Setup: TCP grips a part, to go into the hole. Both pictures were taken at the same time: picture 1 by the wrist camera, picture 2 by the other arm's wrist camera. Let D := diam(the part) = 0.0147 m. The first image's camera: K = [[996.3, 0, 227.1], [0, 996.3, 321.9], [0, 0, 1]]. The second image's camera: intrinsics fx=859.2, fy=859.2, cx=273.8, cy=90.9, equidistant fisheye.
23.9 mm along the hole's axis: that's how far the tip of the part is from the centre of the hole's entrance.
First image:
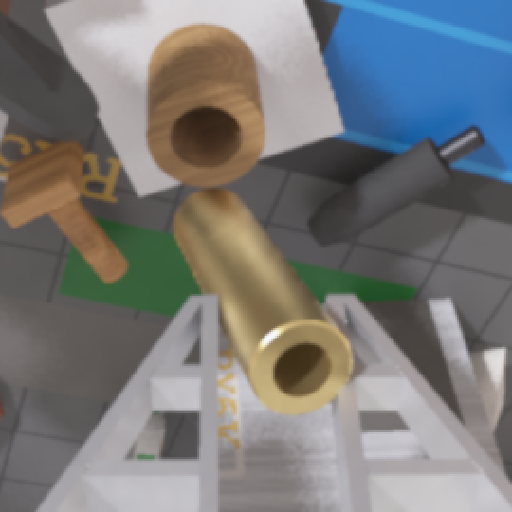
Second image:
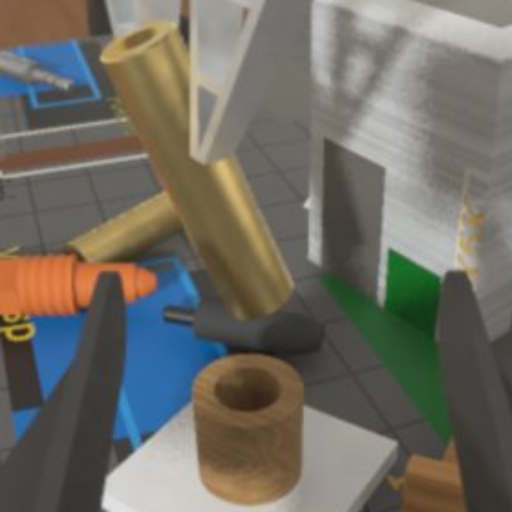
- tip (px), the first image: (211, 224)
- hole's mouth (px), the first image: (206, 137)
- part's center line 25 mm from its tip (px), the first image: (242, 273)
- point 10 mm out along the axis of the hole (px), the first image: (207, 165)
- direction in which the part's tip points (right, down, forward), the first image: [-0.22, -0.42, 0.88]
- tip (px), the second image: (259, 295)
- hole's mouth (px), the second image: (247, 389)
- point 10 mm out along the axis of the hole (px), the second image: (246, 354)
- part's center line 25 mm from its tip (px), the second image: (213, 199)
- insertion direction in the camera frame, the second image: [0.00, 0.93, 0.37]
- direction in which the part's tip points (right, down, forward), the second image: [0.35, 0.85, 0.40]
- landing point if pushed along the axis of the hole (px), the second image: (261, 381)
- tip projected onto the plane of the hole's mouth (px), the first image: (207, 153)
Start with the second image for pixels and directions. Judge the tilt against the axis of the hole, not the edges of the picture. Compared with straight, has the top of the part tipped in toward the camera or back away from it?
It has tipped 2 degrees in toward the camera.
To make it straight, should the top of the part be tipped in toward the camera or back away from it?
It should be tipped 2 degrees back away from the camera.
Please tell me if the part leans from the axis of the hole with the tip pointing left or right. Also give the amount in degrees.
20° right
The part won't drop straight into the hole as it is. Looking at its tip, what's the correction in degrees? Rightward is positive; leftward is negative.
-20°
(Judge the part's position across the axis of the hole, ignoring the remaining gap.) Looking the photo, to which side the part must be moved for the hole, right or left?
Left
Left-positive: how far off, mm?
-3.0 mm
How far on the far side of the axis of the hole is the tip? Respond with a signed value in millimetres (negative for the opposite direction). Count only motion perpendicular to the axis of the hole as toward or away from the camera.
2.4
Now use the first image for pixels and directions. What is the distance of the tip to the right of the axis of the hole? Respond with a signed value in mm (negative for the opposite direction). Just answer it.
0.0
